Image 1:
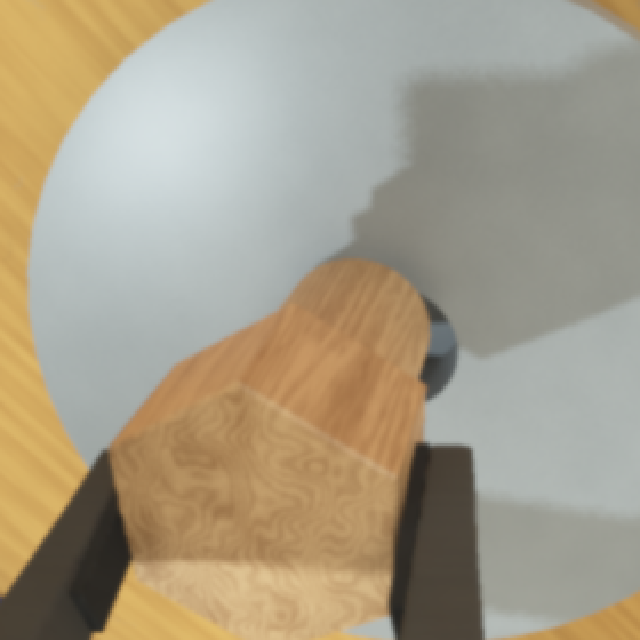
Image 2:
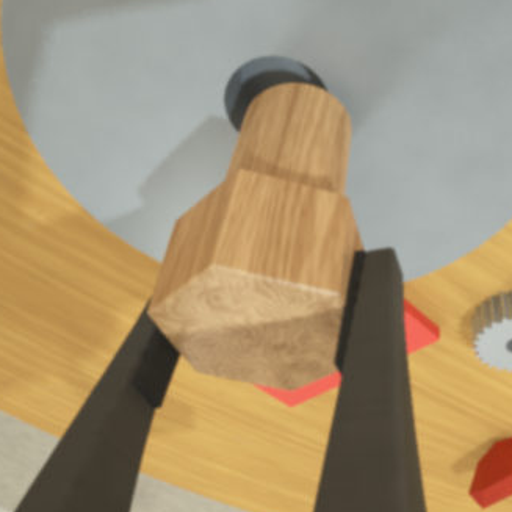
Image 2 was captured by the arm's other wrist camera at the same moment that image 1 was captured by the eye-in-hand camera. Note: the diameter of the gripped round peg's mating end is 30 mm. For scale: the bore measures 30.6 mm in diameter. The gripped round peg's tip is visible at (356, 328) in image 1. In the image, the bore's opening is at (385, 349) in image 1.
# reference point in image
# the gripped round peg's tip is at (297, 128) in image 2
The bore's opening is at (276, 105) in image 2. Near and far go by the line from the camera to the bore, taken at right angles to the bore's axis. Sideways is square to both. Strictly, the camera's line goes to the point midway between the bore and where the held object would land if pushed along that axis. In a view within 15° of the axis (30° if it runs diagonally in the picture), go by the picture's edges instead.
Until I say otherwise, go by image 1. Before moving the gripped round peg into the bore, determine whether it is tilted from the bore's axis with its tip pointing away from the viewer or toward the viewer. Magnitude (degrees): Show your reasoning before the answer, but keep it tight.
If it were straight, the gripped round peg would be seen about 32° from end-on
It's seen about 27° from end-on
Its tail end leans 32 - 27 = 5° toward the viewer, so its tip points away from the viewer
=> 5° away

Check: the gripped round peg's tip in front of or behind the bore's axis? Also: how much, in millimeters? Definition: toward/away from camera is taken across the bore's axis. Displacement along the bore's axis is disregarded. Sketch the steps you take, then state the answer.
Image 1: tip at (356, 328), bore at (385, 349)
Image 2: tip at (297, 128), bore at (276, 105)
Let g be the gap along the axis, d the offset away from image 1's camera, and s the offset to the right in image 1
s ≈ -6.9 mm
In image 1 it looks -2.3 mm out along the axis: 0.53 g + 0.85 d + 0.03 s = -2.3
In image 2 it looks 3.7 mm out along the axis: 0.54 g - 0.8 d + 0.26 s = 3.7
Solving: g = 3.4 mm, d = -4.6 mm
=> 4.6 mm in front
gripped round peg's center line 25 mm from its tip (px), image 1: (326, 386)
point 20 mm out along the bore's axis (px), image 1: (367, 403)
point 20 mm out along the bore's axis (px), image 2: (259, 145)
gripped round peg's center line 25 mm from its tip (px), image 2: (284, 189)
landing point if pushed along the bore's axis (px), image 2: (300, 122)
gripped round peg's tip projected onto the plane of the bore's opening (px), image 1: (359, 320)
